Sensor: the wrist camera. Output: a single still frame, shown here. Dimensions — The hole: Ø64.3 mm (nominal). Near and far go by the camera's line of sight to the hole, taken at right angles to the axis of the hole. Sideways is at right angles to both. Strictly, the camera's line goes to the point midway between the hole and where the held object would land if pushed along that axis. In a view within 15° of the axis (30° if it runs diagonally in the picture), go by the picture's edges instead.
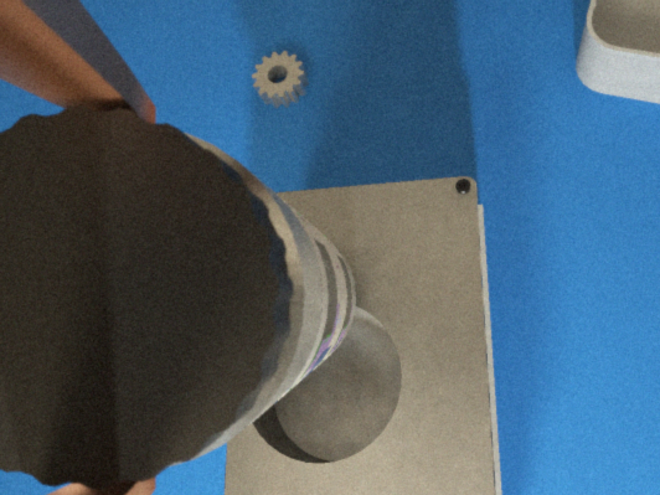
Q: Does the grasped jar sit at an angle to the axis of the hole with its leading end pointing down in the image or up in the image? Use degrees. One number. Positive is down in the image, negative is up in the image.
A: -8
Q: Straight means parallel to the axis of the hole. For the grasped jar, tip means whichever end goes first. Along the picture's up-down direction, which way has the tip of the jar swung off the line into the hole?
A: Upward
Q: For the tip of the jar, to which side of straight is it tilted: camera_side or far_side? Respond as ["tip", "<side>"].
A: ["tip", "far_side"]
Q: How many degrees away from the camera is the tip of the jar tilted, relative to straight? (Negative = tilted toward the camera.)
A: 15°
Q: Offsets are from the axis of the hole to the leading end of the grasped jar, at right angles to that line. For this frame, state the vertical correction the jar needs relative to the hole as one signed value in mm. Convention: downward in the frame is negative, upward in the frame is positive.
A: -18.8 mm
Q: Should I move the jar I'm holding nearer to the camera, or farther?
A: I should move it nearer.
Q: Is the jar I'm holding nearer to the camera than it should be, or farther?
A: It's farther than it should be.
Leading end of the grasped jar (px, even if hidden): (280, 297)
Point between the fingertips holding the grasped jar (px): (142, 297)
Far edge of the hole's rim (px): (257, 338)
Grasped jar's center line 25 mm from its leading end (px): (266, 297)
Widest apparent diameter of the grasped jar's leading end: 141 px
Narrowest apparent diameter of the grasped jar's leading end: 140 px
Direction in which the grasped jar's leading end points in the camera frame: [0.00, 0.00, 1.00]
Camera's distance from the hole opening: 23.1 cm
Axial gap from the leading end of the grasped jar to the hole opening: 9.7 mm
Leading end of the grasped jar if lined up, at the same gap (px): (314, 375)
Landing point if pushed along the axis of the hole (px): (288, 303)
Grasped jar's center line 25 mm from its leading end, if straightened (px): (256, 279)
